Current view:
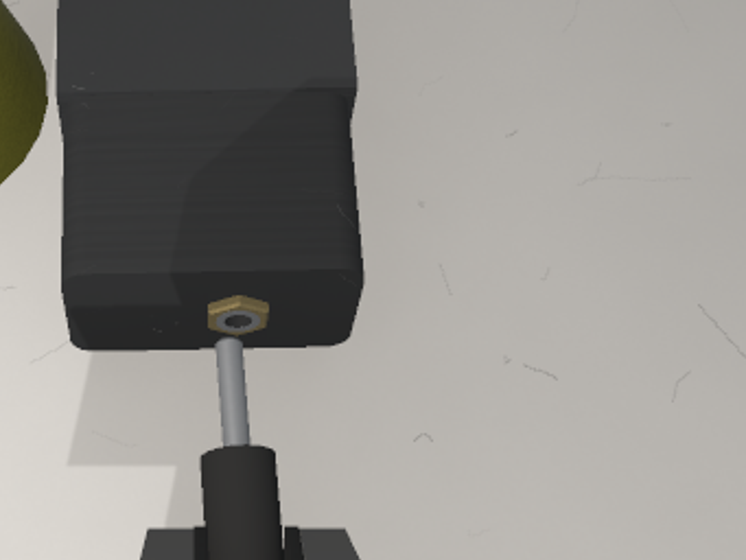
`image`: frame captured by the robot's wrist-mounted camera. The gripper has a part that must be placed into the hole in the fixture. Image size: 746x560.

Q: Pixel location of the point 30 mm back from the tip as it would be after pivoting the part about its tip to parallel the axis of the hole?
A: (236, 533)
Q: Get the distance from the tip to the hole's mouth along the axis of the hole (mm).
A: 4 mm
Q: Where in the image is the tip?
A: (228, 340)
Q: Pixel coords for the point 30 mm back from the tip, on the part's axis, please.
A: (243, 537)
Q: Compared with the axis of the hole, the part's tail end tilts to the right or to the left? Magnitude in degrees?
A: Right, 2°
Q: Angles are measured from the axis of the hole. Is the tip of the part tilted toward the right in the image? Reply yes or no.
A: no
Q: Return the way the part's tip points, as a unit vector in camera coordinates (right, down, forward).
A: [-0.06, -0.94, 0.33]
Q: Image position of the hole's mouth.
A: (238, 321)
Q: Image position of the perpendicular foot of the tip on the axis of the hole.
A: (239, 342)
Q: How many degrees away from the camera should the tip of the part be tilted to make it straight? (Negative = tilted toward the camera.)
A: 4°
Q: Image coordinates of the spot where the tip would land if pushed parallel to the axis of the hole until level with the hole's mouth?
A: (227, 319)
